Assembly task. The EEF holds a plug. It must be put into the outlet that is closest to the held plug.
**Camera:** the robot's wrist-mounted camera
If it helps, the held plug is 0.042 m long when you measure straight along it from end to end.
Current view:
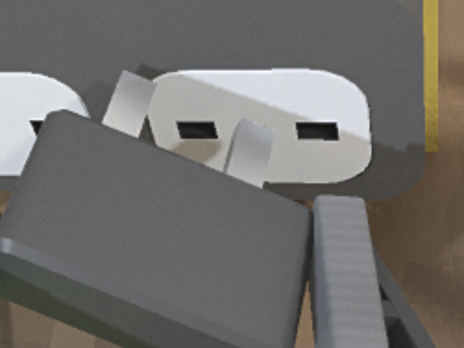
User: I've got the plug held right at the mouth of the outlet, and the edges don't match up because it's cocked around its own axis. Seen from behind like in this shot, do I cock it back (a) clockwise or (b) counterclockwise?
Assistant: b
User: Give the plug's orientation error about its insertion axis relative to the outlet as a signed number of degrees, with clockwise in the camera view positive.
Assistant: 28°
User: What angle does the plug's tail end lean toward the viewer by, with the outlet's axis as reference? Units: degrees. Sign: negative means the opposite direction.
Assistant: -3
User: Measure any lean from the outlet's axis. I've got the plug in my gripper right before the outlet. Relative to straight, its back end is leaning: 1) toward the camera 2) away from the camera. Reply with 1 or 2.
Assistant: 2
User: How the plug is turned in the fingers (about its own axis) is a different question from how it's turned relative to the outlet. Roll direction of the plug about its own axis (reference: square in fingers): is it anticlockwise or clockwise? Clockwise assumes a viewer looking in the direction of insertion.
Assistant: Clockwise
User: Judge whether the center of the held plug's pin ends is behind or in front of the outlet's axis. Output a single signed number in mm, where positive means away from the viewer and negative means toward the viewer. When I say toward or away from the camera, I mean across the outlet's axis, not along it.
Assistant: -9.9
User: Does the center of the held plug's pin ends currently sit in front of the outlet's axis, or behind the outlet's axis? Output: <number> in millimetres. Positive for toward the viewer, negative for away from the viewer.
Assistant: 9.9
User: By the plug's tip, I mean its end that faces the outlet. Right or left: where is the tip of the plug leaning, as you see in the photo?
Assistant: right
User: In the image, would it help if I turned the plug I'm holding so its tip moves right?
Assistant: No
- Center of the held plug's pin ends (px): (196, 104)
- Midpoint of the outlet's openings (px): (256, 130)
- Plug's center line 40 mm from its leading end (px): (131, 312)
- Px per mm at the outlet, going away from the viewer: 3.4
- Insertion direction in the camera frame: [0.21, -0.72, 0.66]
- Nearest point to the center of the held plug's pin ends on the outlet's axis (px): (253, 149)
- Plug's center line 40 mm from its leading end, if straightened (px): (157, 313)
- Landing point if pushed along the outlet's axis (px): (200, 86)
